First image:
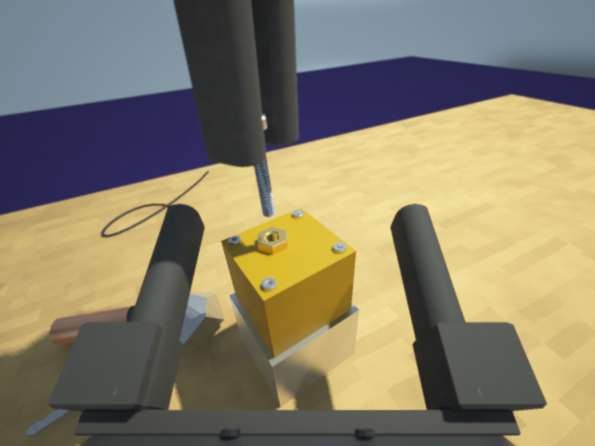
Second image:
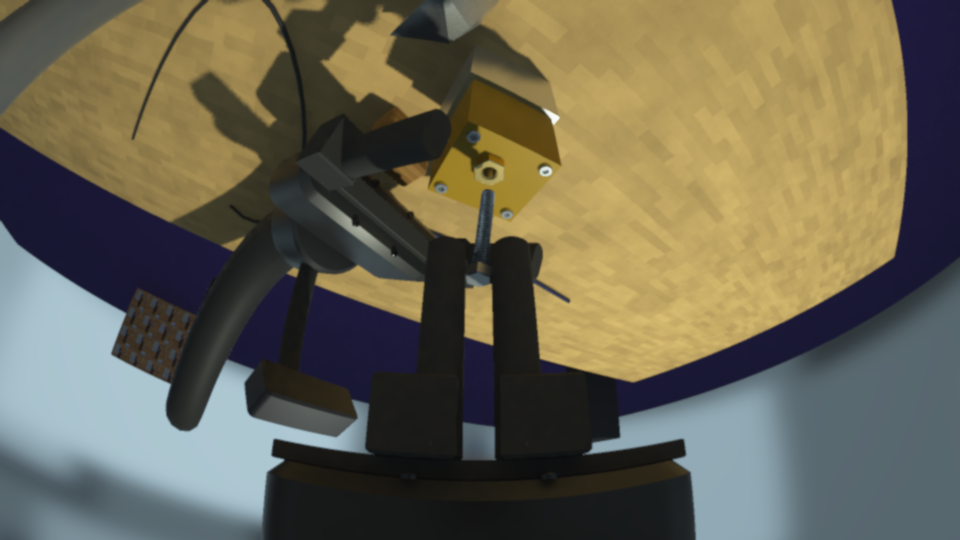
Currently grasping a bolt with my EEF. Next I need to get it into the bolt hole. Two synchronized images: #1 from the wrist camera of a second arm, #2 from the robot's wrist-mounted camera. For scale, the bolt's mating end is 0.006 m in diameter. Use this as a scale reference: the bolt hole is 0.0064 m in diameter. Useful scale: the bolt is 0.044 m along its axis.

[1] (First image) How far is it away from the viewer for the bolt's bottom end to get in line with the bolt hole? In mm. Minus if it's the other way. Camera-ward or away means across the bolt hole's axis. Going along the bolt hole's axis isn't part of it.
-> 0.1
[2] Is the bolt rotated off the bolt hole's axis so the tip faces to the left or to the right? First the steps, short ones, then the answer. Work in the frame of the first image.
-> Tip at (269, 213)
20 mm back along its center line: (262, 174)
If it were straight, that would be at (263, 173)
The difference has a component of 1.5 px to the left
At about 2.45 px/mm, that's 1.5 / 2.45 = 0.6 mm
Its tail end leans asin(0.6 / 20) = 2° that way, so its tip points to the right
=> Right
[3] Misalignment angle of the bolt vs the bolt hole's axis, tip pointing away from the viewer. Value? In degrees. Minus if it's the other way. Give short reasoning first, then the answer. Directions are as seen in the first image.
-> If it were straight, the bolt would be seen about 56° from end-on
It's seen about 54° from end-on
Its tail end leans 56 - 54 = 2° toward the viewer, so its tip points away from the viewer
=> 2
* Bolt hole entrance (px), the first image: (272, 236)
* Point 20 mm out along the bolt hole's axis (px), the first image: (267, 200)
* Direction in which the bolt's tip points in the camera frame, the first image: [0.08, 0.77, 0.63]
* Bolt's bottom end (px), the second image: (488, 193)
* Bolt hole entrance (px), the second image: (489, 173)
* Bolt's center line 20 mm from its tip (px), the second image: (484, 228)
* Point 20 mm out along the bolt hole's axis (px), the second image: (488, 204)
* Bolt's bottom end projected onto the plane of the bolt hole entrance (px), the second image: (489, 173)
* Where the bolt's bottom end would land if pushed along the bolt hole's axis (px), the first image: (272, 236)
